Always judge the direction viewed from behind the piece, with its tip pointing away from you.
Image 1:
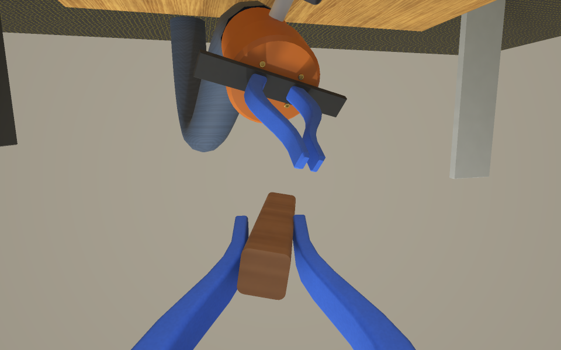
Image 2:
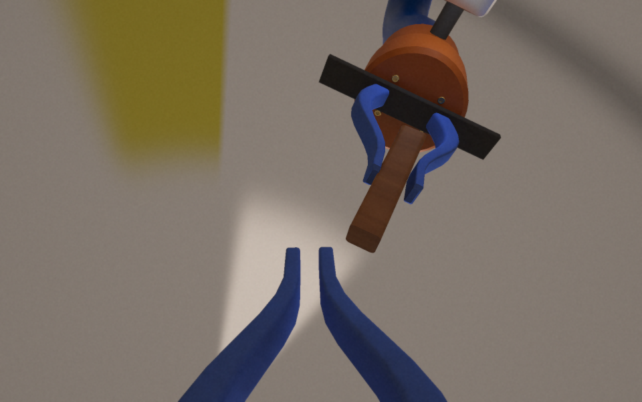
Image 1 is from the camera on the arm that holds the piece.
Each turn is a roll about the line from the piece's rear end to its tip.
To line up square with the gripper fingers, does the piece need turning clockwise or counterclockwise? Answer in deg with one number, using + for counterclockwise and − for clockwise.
9
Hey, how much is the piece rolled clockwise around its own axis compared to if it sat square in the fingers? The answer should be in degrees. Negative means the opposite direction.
9
